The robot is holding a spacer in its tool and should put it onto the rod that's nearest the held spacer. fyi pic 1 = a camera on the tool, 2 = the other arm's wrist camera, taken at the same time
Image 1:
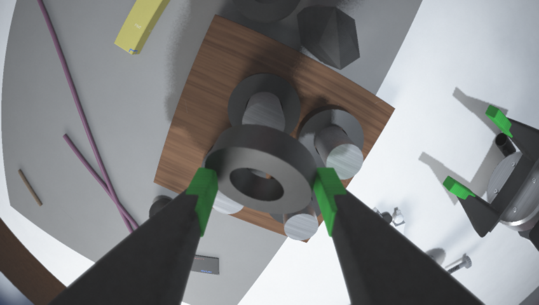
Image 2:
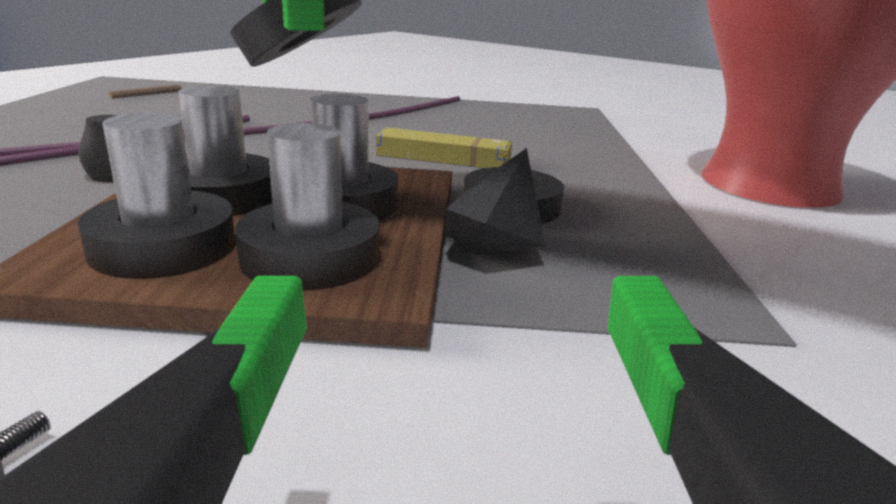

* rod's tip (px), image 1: (263, 123)
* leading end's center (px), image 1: (264, 162)
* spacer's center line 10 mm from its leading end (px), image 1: (258, 180)
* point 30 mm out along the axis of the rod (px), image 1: (262, 142)
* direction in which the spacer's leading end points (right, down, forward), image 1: [0.28, -0.75, 0.60]
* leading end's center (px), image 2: (307, 35)
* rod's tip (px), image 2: (339, 99)
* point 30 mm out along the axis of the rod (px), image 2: (337, 21)
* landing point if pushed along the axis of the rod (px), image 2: (310, 100)
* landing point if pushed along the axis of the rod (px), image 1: (265, 144)

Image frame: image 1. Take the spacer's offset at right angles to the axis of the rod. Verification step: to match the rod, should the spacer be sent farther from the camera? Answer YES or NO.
NO

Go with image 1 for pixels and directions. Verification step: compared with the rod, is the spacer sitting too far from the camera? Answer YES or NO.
YES

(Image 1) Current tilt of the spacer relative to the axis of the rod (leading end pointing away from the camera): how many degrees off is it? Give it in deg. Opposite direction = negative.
-29

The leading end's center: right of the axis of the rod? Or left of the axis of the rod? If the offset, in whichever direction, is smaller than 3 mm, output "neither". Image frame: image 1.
neither

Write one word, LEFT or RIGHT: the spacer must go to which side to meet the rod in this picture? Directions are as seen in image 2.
RIGHT

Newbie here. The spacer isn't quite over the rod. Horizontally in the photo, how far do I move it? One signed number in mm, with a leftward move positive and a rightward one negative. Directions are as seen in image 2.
-11.7 mm
